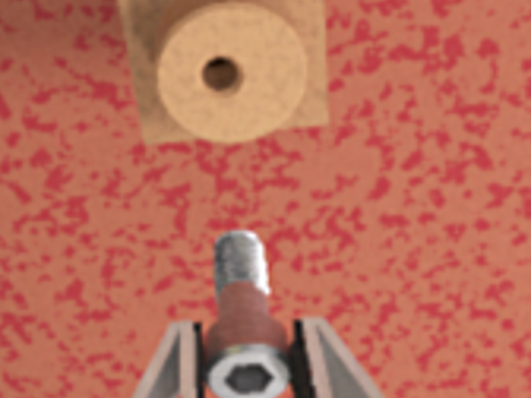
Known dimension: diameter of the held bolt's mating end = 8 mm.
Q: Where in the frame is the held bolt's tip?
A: (236, 247)
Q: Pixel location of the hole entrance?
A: (219, 76)
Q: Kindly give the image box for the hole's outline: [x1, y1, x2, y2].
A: [200, 59, 238, 93]
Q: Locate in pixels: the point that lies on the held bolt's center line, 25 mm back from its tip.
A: (247, 364)
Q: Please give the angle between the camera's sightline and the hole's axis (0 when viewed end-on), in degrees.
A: 26°
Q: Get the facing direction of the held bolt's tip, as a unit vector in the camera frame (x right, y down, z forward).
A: [-0.03, -0.63, 0.78]
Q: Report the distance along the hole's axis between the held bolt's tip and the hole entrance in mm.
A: 66.4 mm
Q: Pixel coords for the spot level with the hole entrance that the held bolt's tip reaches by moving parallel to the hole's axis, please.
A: (218, 69)
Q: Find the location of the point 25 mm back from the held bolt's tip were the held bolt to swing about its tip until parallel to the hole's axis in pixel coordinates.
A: (247, 357)
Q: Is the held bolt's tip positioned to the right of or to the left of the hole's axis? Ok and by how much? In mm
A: Left, 0.1 mm
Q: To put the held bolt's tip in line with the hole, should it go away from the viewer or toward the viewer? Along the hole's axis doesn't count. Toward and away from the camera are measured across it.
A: Away
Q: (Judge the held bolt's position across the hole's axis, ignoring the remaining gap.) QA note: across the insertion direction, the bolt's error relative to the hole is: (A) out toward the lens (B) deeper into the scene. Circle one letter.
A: A
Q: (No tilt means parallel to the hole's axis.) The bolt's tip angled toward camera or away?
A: toward
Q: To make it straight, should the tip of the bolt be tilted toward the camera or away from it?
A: The tip should be tilted 3° away from the camera.
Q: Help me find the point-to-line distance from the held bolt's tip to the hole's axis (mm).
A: 1.9 mm
